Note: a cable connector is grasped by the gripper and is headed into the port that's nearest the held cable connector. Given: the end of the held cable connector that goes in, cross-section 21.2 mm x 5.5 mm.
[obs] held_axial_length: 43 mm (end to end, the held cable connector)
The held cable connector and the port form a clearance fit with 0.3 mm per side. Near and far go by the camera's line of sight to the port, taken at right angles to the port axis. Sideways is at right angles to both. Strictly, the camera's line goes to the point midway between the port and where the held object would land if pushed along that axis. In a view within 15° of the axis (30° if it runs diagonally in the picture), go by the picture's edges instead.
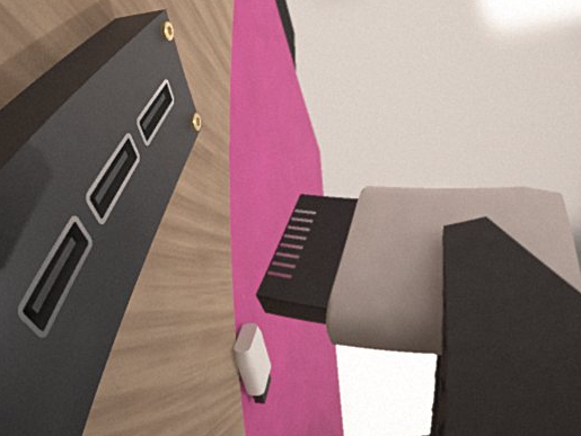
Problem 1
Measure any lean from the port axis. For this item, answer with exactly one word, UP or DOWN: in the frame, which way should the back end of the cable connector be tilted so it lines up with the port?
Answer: UP

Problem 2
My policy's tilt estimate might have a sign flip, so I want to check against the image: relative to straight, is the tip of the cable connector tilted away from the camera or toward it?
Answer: The tip is tilted away from the camera.

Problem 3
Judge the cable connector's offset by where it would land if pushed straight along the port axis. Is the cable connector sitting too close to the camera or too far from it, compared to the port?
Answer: Too far

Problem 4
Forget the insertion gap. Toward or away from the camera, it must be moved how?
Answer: Toward the camera

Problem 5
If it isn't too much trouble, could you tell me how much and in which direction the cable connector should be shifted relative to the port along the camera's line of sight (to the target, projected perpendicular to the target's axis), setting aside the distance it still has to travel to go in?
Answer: 6.7 mm toward the camera

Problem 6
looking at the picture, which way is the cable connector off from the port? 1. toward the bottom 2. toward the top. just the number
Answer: 2

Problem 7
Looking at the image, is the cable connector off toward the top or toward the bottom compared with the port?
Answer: It's off toward the top of the image.
